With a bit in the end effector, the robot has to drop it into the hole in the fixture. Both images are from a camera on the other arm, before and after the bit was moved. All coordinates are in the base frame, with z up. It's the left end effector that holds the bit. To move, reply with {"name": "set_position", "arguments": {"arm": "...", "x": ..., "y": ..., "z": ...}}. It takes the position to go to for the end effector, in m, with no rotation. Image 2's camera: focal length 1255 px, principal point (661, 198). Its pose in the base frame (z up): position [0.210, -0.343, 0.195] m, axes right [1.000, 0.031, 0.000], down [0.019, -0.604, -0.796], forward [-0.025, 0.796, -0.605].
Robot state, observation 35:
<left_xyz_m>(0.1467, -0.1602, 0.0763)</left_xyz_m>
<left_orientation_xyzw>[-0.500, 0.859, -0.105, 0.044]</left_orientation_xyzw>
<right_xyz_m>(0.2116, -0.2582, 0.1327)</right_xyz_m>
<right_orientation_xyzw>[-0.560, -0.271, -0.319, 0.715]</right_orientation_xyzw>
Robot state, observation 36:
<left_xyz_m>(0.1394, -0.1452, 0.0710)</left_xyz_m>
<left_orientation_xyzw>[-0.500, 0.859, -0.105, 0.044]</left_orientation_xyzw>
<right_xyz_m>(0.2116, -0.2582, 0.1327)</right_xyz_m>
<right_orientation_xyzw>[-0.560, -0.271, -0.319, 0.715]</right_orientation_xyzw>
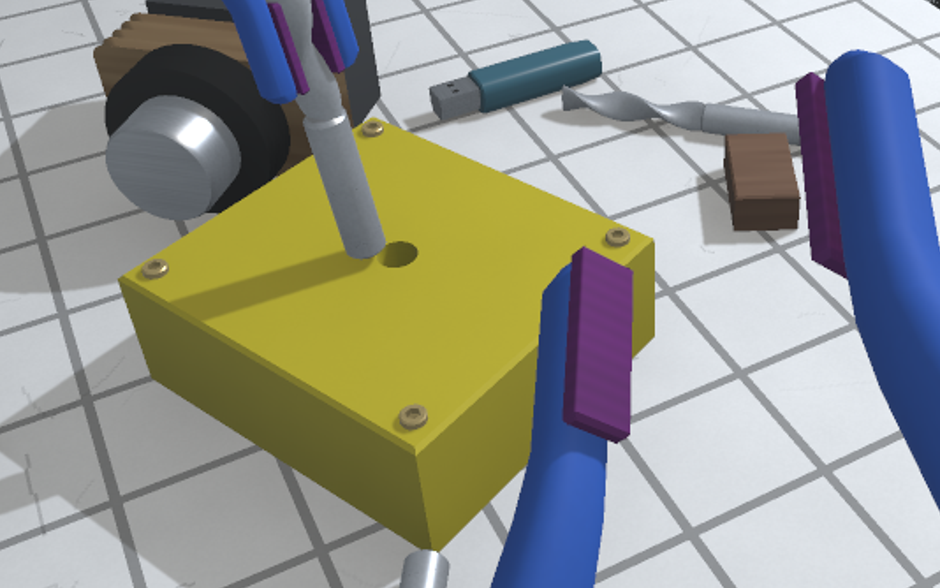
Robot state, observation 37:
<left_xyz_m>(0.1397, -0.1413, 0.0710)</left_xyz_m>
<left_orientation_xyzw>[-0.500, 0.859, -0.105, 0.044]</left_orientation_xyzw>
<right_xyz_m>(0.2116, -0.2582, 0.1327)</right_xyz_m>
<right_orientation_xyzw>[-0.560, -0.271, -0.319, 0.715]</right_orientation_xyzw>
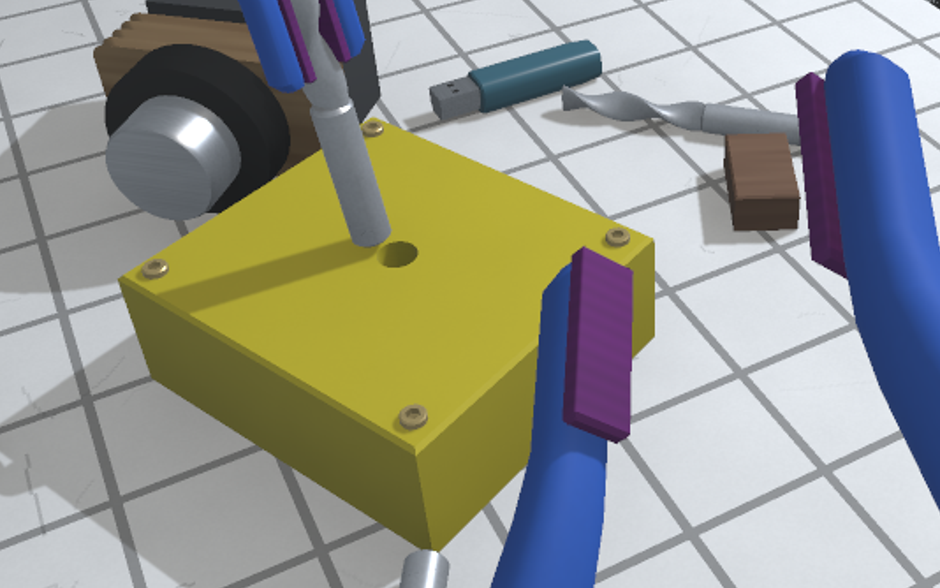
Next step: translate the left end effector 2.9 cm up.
{"name": "set_position", "arguments": {"arm": "left", "x": 0.1397, "y": -0.1413, "z": 0.1000}}
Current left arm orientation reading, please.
[-0.500, 0.859, -0.105, 0.044]
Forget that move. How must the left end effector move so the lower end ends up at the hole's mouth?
{"name": "set_position", "arguments": {"arm": "left", "x": 0.1453, "y": -0.1446, "z": 0.0692}}
